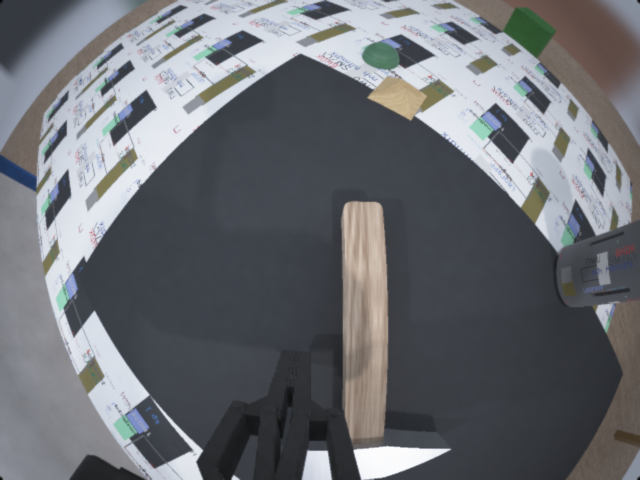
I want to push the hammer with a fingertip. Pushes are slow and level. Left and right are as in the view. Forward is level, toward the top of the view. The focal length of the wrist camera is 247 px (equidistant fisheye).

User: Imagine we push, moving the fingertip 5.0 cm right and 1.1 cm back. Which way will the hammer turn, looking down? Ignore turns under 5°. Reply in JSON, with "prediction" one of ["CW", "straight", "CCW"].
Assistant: {"prediction": "CW"}

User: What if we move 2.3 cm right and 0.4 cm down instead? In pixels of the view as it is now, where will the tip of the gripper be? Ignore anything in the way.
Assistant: (332, 360)

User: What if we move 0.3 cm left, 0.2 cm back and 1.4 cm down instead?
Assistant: (293, 359)
